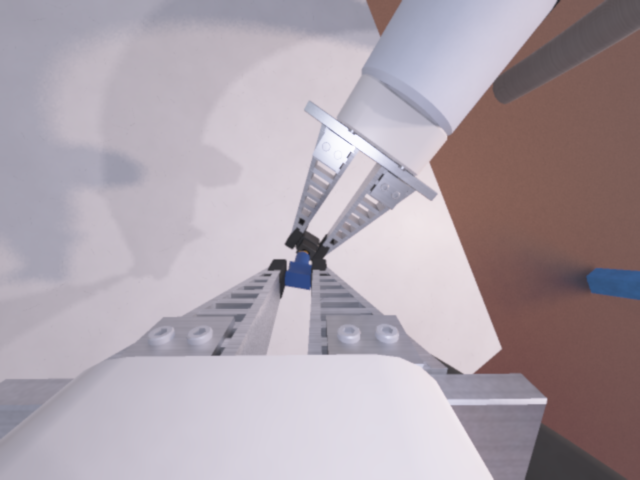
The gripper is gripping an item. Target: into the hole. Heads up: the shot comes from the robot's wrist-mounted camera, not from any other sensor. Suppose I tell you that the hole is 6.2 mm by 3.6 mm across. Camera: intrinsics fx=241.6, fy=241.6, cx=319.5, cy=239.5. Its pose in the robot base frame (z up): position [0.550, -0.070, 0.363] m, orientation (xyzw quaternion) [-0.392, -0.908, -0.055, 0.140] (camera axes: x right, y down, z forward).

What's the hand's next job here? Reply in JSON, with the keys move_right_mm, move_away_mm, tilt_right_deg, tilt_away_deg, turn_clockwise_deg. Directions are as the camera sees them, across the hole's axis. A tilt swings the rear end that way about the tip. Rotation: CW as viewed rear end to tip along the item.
{"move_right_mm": 1.3, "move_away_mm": 0.7, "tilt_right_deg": -2, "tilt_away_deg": 6, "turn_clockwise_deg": 22}
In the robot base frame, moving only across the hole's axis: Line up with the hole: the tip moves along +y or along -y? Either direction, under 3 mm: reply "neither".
neither
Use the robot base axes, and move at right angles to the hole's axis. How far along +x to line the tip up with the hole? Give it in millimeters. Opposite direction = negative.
0
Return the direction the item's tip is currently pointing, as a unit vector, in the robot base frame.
[-0.38, 0.02, -0.93]
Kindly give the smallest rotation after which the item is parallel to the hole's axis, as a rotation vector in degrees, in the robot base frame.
[-1, 6, 1]
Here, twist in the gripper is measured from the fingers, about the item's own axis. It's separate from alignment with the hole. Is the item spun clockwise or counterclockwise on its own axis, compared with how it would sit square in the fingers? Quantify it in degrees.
Can't tell exactly from this view: probably between 35° clockwise and 6° clockwise. I'd look again from closer, or from another side.
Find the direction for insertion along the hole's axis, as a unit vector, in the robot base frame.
[-0.47, 0.00, -0.88]
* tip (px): (303,253)
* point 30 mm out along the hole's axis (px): (299,274)
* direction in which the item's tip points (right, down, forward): [-0.01, -0.25, 0.97]
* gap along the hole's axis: 4 mm
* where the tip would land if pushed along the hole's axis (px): (303,251)
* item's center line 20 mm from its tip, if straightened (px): (299,267)
